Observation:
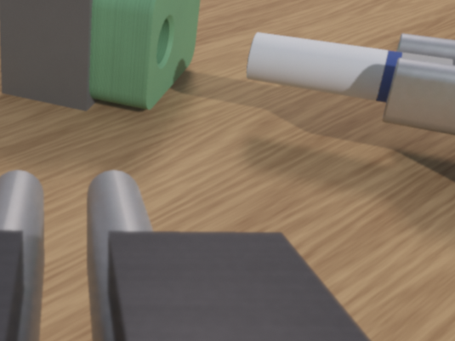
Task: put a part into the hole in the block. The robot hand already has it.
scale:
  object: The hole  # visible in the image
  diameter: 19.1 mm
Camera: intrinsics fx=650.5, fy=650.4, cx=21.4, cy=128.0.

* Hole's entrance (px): (165, 42)
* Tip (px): (251, 55)
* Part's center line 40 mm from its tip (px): (365, 73)
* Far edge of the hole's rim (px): (171, 42)
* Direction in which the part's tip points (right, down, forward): [-0.87, -0.21, 0.44]
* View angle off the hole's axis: 75°
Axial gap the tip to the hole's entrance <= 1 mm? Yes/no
No
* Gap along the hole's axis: 34.6 mm
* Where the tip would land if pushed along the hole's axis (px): (165, 42)
